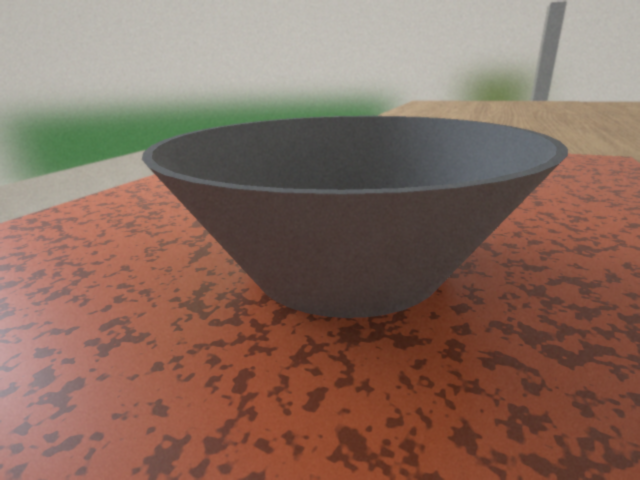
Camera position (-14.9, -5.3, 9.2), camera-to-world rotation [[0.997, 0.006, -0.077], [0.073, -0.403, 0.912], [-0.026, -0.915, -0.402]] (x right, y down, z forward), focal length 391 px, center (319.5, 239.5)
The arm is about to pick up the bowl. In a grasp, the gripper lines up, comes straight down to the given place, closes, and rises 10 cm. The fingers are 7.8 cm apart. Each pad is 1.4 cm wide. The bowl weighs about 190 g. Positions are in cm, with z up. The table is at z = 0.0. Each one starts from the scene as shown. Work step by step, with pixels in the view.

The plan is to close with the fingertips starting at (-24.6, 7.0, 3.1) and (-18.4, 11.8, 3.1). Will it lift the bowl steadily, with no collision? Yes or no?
Open fingertips: (85, 255) and (273, 212)
Their height above the table: 3.1 cm
Way in: clear.
The fingers overlap it by 3.3 cm from their tips.
Width at the pads: 2.4 cm
Once gripped, the pads press on it about 25° from head-on.
Weight: about 190 g
Center of mass: (346, 213), 7.3 cm horizontally from the middle of where it's gripped
That's more twist than the pads can resist.
Answer: No

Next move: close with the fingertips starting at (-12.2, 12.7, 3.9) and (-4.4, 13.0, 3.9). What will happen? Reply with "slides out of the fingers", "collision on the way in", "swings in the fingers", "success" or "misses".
Open fingertips: (407, 189) and (578, 187)
Their height above the table: 3.9 cm
Way in: clear.
The fingers overlap it by 2.5 cm from their tips.
Width at the pads: 1.8 cm
Once gripped, the pads press on it about 15° from head-on.
Weight: about 190 g
Center of mass: (346, 213), 7.5 cm horizontally from the middle of where it's gripped
That's more twist than the pads can resist.
Answer: swings in the fingers
